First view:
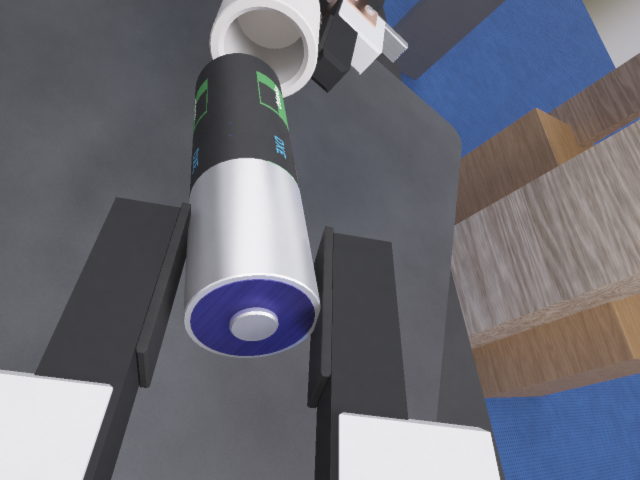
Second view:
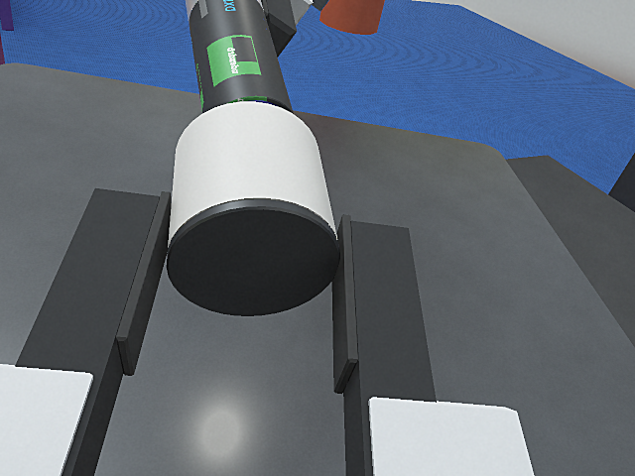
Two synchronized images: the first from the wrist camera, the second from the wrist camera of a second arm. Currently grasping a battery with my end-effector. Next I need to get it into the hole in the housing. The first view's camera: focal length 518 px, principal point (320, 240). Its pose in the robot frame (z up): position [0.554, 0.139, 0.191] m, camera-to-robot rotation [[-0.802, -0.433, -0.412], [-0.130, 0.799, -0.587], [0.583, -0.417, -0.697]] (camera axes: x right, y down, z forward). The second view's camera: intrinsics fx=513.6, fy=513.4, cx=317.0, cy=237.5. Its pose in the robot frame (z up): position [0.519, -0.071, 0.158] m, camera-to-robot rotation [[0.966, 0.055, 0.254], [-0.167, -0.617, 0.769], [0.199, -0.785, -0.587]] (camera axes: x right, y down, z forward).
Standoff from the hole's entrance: 16.5 mm
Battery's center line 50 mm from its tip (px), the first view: (247, 231)
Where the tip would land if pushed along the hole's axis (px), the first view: (247, 61)
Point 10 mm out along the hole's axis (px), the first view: (259, 70)
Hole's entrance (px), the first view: (263, 52)
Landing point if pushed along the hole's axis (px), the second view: (255, 180)
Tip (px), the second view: (252, 133)
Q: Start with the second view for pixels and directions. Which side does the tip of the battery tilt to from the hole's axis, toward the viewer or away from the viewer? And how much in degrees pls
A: Away, 8°
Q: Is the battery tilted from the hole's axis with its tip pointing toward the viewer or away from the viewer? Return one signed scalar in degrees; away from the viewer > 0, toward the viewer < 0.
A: 8
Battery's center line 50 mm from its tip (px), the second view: (224, 8)
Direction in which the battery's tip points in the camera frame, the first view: [-0.14, -0.70, 0.70]
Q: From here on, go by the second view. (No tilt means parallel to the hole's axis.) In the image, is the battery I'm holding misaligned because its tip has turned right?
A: Yes
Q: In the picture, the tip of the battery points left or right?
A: right
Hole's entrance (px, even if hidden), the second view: (248, 161)
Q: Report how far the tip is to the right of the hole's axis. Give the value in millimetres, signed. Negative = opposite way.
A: 1.2
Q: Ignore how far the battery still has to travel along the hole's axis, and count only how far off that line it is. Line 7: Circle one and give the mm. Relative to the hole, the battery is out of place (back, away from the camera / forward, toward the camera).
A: Back, away from the camera, 5.2 mm
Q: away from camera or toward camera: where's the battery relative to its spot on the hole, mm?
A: away from camera, 5.2 mm
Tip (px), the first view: (238, 93)
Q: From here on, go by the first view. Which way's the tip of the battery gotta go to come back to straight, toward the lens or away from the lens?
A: Toward
